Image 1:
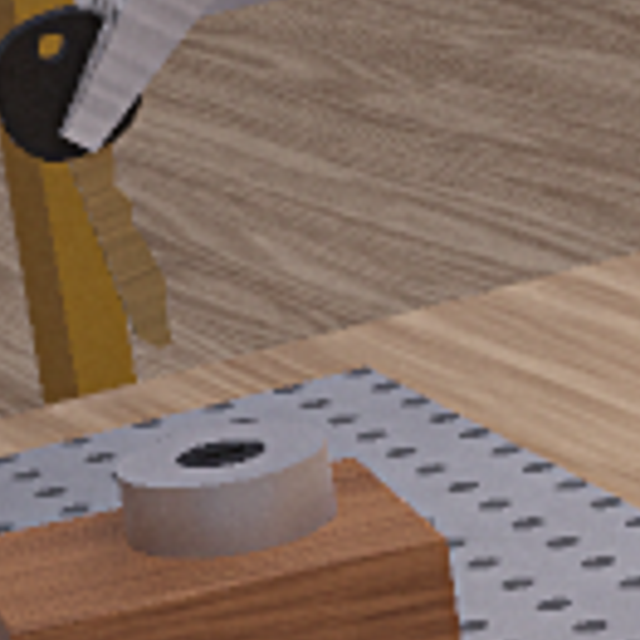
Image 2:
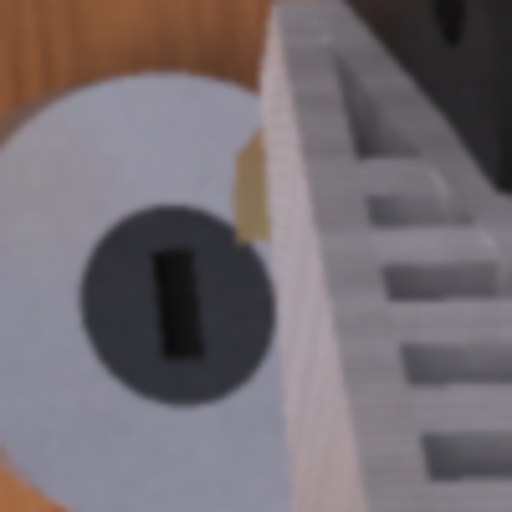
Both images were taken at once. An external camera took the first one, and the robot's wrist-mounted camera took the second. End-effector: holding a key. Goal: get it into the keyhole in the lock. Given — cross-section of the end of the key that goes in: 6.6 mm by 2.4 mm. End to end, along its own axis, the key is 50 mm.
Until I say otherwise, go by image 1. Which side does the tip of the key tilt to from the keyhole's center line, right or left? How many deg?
Right, 11.0°

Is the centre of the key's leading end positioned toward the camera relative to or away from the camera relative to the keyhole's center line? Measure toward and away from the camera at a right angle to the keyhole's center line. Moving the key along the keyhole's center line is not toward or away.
Toward

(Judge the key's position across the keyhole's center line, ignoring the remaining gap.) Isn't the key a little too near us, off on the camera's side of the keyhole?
Yes

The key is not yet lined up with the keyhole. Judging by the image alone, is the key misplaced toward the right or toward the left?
Toward the left

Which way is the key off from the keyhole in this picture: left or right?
left

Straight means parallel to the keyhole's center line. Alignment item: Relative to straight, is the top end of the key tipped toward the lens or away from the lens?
The top end is tipped 8.6° toward the lens.

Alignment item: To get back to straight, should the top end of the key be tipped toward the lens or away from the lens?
The top end should be tipped 8.6° away from the lens.
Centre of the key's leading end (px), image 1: x=164, y=343
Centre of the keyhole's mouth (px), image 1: x=220, y=453
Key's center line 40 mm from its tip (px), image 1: x=64, y=82
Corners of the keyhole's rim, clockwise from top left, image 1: x=194, y=456, x=242, y=446, x=247, y=450, x=199, y=461
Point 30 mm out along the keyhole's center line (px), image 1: x=187, y=242
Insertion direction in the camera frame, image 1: [0.16, 0.96, 0.23]
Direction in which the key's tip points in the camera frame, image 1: [0.34, 0.87, 0.37]
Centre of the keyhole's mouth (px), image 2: x=177, y=304
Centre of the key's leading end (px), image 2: x=256, y=223
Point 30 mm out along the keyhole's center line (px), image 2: x=359, y=335
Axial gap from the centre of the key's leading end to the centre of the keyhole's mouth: 17.0 mm
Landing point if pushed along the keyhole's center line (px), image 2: x=166, y=219
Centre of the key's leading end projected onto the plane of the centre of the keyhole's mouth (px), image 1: x=183, y=462

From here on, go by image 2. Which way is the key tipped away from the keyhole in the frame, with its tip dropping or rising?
dropping

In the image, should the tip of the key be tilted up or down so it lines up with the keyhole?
up
